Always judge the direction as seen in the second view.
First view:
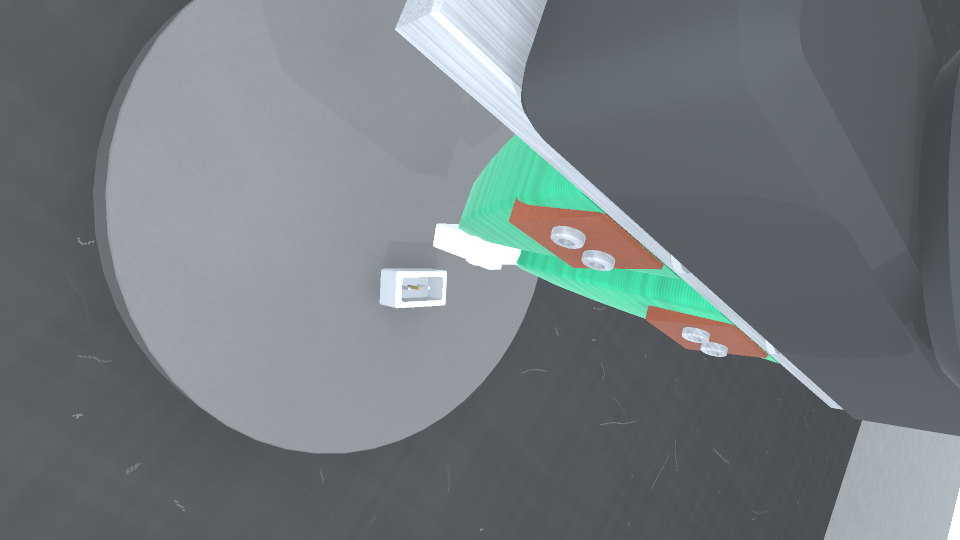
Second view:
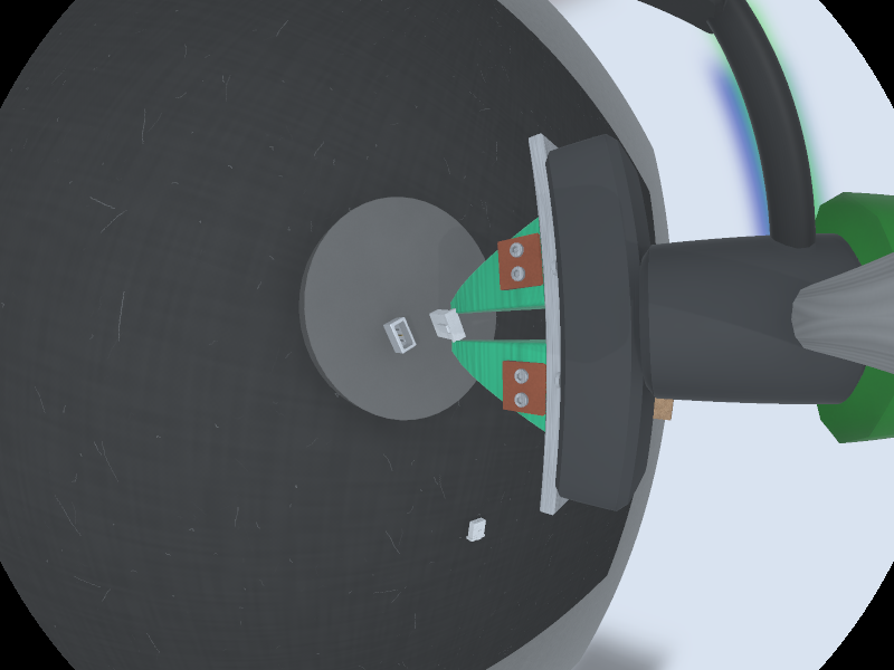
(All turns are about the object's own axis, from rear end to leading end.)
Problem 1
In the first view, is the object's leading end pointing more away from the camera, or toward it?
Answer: Away
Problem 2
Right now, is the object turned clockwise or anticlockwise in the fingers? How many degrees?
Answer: 24 deg anticlockwise
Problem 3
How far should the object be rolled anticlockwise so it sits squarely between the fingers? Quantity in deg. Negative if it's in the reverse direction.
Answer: -24
